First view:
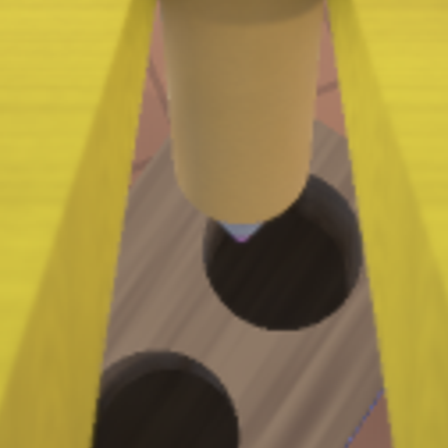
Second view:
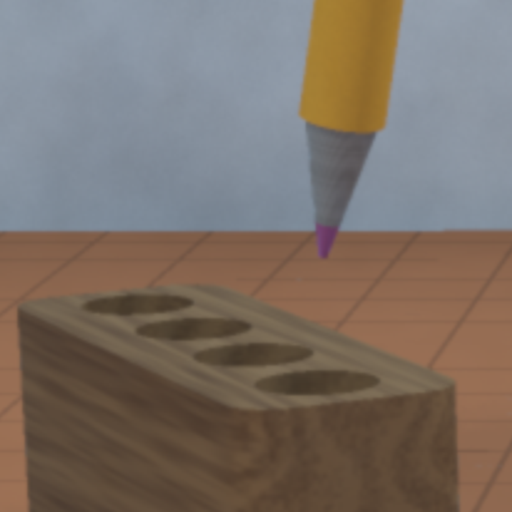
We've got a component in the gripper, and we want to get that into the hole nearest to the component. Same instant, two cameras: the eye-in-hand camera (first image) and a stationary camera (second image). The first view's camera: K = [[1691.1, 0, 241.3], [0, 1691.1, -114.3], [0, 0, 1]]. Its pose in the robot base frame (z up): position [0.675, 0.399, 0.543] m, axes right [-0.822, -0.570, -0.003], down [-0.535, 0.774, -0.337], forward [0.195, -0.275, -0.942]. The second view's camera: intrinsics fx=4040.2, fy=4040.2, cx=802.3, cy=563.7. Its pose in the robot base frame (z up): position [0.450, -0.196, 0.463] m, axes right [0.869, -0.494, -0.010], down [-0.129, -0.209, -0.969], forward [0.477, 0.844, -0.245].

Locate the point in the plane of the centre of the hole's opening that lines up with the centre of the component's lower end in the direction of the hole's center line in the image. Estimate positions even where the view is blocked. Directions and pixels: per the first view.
x=242, y=258
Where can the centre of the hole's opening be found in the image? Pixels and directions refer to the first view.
x=282, y=248
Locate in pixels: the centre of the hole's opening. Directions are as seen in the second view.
x=317, y=382
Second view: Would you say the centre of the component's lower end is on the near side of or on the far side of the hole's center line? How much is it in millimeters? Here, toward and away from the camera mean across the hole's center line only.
Far side, 5 mm
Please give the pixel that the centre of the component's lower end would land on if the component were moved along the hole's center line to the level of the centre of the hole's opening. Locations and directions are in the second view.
x=327, y=376
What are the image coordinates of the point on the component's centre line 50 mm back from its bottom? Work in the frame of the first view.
x=241, y=31
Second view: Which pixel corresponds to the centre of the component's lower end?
x=322, y=256
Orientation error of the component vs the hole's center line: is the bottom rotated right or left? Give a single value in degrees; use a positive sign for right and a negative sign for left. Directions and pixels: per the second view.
-10
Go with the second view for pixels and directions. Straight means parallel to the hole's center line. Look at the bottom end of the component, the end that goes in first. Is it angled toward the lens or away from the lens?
away
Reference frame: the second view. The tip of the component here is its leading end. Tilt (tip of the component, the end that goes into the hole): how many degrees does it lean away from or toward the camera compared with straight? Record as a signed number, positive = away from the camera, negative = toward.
7°
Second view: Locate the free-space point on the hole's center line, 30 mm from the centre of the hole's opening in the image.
x=309, y=189
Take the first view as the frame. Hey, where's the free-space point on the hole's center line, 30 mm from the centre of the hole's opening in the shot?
x=288, y=209
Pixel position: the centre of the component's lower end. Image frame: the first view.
x=241, y=236
